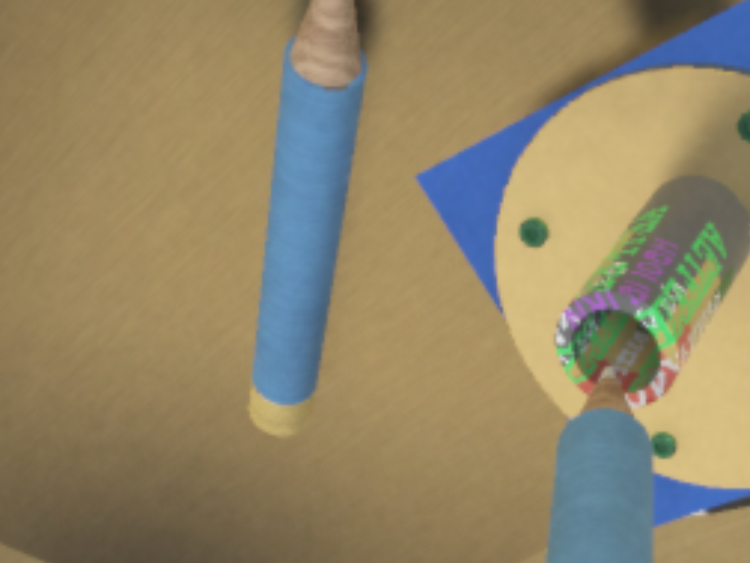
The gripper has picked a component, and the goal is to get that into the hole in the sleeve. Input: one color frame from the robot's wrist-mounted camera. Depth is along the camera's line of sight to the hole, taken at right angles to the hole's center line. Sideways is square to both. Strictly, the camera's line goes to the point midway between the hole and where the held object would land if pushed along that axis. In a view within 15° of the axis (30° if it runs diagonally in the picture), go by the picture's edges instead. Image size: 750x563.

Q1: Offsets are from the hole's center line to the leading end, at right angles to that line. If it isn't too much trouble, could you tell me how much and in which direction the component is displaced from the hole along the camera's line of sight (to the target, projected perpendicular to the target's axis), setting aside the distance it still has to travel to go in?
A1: 1.2 mm away from the camera

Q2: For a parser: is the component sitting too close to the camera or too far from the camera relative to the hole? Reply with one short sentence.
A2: It is too far from the camera.

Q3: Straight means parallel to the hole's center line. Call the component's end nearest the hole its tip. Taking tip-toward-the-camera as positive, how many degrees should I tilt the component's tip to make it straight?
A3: 11.1 degrees

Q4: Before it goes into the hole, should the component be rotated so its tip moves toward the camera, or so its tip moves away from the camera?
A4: It should be rotated so its tip moves toward the camera.

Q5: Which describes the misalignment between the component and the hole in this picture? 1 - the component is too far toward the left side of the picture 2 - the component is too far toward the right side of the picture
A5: 2

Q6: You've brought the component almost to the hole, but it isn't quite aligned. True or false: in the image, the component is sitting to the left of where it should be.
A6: False

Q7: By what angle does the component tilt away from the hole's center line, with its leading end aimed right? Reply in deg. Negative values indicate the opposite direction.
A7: -13.7

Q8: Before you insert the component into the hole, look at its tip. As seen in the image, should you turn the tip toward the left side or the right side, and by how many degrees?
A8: The right side, 13.7 degrees

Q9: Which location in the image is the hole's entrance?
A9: x=615, y=352

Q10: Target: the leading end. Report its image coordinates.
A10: x=608, y=370

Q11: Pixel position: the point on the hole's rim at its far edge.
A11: x=594, y=384

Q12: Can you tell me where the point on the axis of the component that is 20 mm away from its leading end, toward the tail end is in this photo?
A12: x=605, y=433

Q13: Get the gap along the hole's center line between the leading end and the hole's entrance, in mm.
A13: 3.5

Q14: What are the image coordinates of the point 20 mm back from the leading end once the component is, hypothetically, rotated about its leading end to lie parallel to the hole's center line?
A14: x=565, y=434

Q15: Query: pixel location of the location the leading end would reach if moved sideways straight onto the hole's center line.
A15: x=608, y=362

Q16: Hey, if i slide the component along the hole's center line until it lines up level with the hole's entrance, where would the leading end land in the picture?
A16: x=615, y=359
